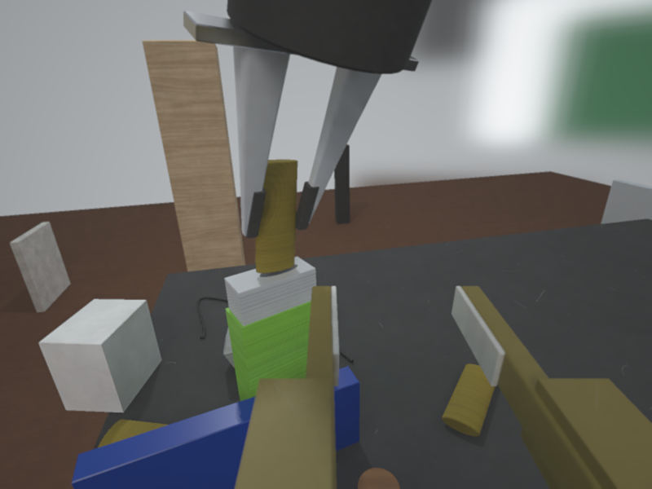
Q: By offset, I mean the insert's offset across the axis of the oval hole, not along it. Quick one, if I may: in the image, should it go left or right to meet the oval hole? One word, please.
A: right

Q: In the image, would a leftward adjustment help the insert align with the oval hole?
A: No

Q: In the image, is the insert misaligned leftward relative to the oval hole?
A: Yes

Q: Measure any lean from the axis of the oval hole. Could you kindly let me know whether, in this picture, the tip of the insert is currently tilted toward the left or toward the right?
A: The tip is tilted toward the left.
